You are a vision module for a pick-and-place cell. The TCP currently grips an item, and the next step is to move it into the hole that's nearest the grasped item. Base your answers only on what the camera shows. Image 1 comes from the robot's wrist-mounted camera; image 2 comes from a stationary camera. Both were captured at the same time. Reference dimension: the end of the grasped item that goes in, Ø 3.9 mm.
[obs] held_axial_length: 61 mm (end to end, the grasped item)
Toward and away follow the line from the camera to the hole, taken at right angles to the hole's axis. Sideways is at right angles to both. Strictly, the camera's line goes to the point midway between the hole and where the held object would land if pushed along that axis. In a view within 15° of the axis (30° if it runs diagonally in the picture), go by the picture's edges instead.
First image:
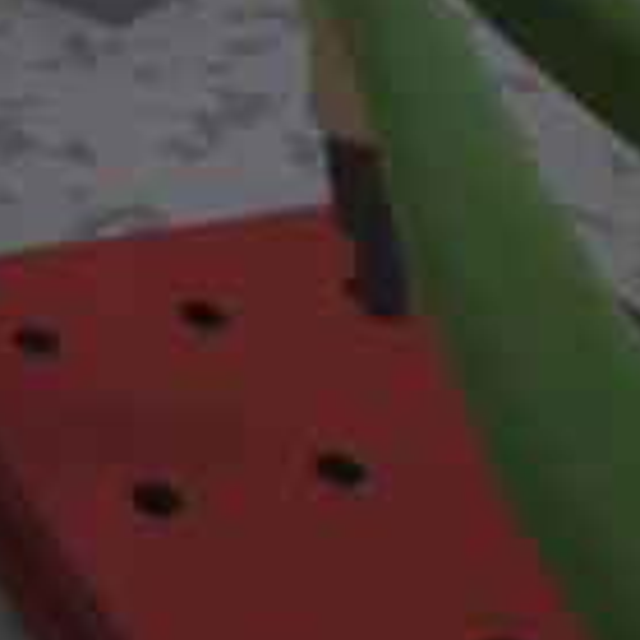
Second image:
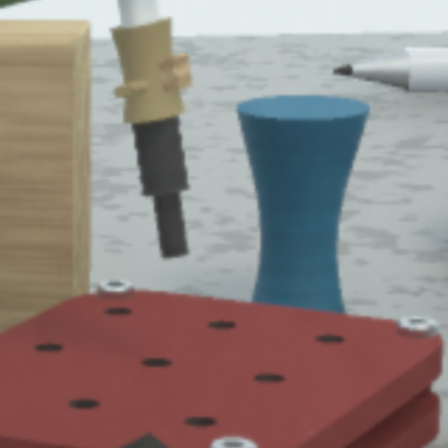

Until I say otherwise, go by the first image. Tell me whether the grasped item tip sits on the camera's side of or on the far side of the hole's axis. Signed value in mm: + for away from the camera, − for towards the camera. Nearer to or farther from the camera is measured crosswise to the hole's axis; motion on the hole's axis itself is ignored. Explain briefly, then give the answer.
The first image: tip at (385, 308), hole at (339, 469)
The second image: tip at (175, 255), hole at (156, 362)
Let g be the gap along the axis, d the offset away from the first image's camera, and s the offset to the right in the first image
s ≈ 2.5 mm
In the first image it looks 13.7 mm out along the axis: 0.8 g + 0.6 d = 13.7
In the second image it looks 2.4 mm across the axis (right is positive): 0.87 d + 0.49 s = 2.4
Solving: g = 16.1 mm, d = 1.4 mm
Final answer: 1.4

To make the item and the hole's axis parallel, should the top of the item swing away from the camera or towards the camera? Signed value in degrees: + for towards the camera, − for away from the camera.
-6

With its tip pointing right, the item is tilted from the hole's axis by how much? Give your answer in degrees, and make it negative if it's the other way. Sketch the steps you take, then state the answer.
Tip at (385, 308)
20 mm back along its center line: (362, 107)
If it were straight, that would be at (403, 99)
The difference has a component of 40.1 px left
At about 13.48 px/mm, that's 40.1 / 13.48 = 3.0 mm
Its top leans asin(3.0 / 20) = 9° that way, so its tip points right
Final answer: 9
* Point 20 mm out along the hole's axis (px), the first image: (355, 270)
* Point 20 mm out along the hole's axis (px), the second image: (158, 225)
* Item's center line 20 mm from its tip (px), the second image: (154, 114)
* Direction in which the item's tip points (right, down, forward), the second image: [0.17, 0.96, 0.21]
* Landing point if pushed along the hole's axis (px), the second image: (173, 365)
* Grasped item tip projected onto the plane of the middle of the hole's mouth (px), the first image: (371, 466)
